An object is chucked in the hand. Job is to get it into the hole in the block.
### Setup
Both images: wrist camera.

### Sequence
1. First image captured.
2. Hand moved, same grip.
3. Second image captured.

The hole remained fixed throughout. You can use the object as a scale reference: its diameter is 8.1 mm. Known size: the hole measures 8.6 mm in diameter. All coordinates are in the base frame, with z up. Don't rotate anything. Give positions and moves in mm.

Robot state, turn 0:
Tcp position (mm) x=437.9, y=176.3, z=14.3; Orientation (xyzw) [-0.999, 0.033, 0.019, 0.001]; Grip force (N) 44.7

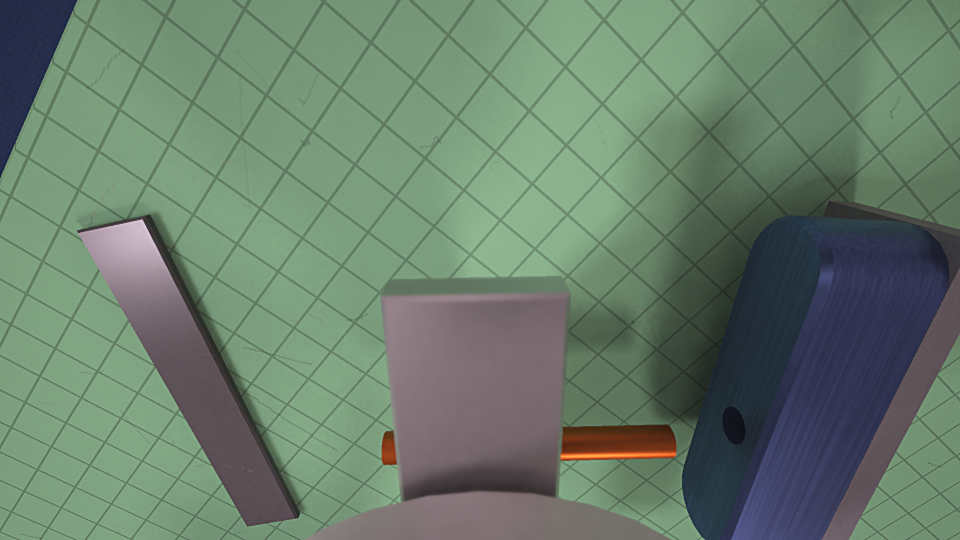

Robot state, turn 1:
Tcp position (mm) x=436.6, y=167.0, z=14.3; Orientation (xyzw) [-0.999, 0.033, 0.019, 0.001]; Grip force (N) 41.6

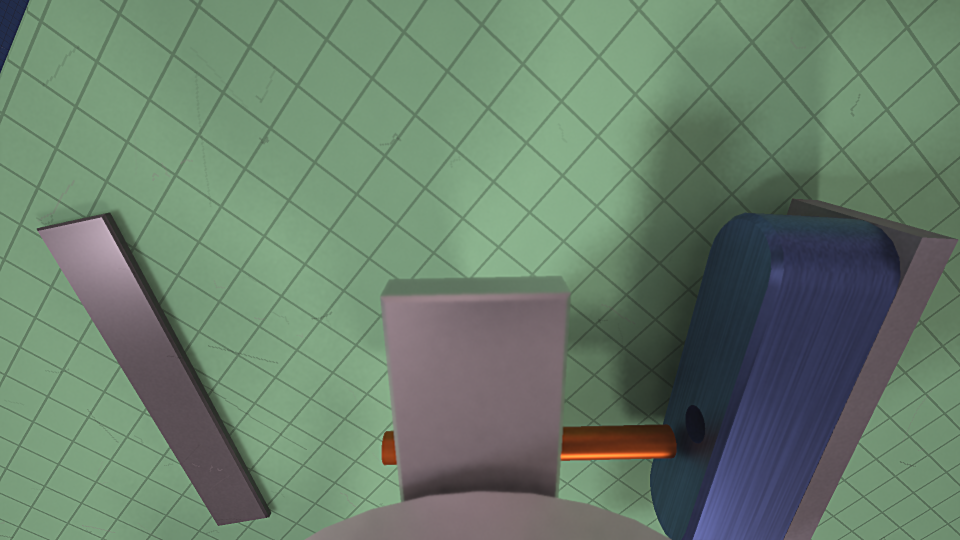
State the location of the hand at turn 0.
x=437.9, y=176.3, z=14.3

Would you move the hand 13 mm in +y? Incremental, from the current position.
x=0.0, y=13.0, z=0.0
